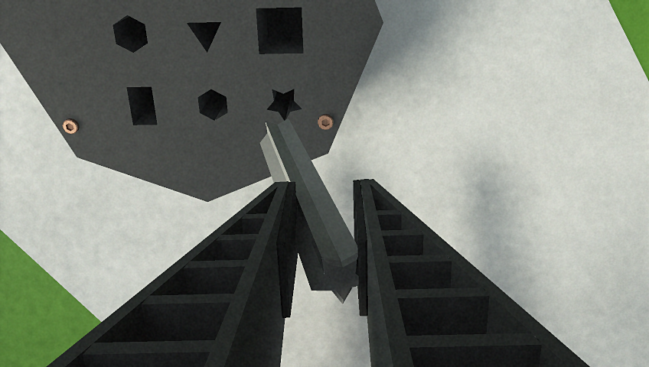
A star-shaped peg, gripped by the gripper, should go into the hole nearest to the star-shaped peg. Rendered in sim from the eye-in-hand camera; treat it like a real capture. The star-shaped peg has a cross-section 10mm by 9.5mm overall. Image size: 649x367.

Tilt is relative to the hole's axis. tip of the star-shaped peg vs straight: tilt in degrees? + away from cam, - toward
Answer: +5°
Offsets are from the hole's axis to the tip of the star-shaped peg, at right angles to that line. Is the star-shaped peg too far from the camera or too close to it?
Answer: Too close to the camera, by 1.1 mm.
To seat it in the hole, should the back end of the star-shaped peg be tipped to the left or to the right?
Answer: left
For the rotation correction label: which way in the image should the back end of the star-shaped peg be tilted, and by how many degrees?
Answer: Left, 13°
